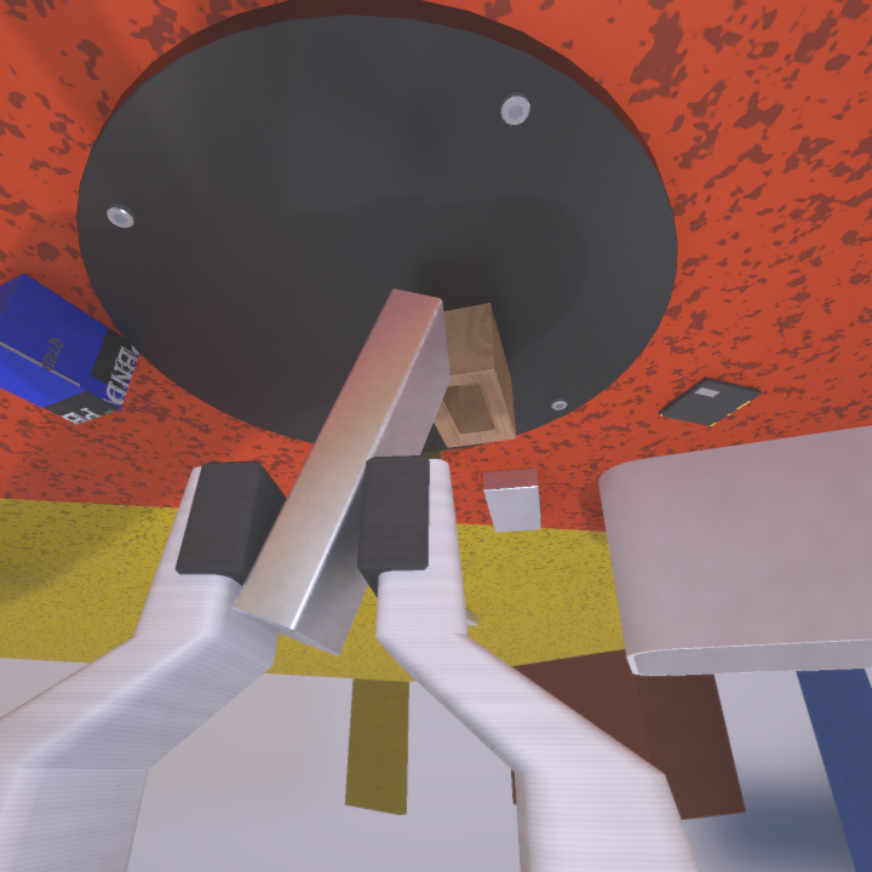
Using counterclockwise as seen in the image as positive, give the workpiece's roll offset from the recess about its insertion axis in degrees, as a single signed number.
-10.8
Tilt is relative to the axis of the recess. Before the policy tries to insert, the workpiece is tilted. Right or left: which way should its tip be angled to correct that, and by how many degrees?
Left, 19.6 degrees
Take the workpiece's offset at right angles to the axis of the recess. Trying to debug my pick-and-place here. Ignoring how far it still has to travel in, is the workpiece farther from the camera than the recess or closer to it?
Closer
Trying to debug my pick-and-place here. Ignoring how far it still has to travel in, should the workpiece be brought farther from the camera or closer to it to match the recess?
Farther
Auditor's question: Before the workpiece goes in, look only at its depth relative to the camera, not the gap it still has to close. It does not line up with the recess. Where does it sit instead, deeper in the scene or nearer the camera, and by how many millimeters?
Nearer the camera, 42.8 mm
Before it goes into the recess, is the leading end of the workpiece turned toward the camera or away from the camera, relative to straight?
toward
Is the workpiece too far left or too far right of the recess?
left
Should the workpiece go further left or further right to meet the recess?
right
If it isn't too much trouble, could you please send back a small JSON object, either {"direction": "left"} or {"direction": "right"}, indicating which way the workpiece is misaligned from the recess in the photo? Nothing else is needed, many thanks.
{"direction": "left"}
